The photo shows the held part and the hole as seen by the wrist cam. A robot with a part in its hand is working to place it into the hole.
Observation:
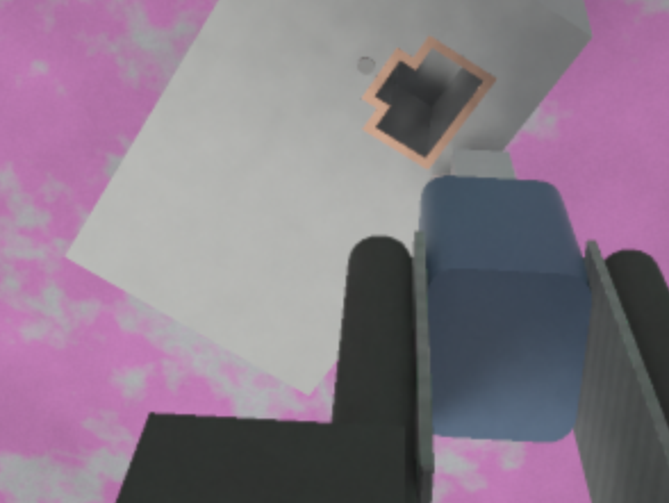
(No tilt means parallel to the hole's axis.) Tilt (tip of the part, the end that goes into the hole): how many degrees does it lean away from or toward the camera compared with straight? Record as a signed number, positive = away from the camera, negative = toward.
5.0°
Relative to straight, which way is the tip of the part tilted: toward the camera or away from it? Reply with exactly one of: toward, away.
away
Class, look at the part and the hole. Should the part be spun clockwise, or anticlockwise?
clockwise
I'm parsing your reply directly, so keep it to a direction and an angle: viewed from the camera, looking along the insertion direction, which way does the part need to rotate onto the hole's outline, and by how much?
clockwise 29.8°
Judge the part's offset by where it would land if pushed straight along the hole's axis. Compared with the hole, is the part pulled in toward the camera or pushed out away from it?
Pushed out
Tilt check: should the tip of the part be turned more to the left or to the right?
right
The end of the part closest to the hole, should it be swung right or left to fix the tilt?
It should be swung right.
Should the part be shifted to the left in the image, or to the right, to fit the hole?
It should be shifted to the left.
